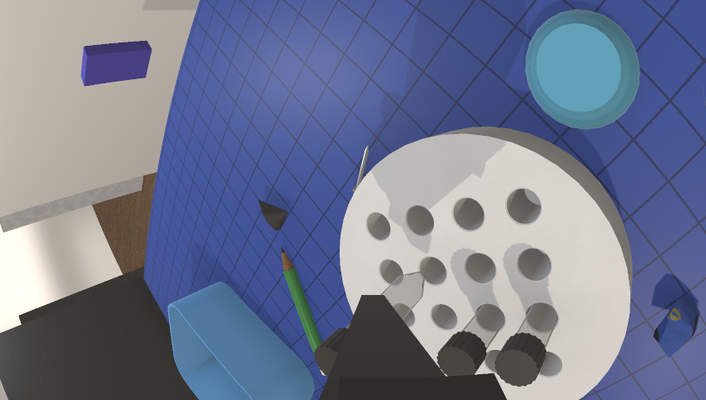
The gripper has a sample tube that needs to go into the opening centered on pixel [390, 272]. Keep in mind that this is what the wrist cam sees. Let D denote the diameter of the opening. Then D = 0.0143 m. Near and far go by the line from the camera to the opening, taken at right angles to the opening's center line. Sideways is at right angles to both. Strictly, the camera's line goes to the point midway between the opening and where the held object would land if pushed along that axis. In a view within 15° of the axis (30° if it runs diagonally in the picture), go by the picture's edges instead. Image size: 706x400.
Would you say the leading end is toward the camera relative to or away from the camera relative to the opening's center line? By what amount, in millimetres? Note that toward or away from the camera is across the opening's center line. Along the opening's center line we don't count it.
toward, 24 mm

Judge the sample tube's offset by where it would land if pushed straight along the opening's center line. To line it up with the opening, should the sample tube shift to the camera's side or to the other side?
the other side

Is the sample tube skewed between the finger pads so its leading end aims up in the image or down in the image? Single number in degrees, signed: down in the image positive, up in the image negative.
-11
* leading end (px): (421, 274)
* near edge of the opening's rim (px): (399, 266)
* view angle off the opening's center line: 43°
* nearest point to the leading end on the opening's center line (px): (378, 281)
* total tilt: 6°
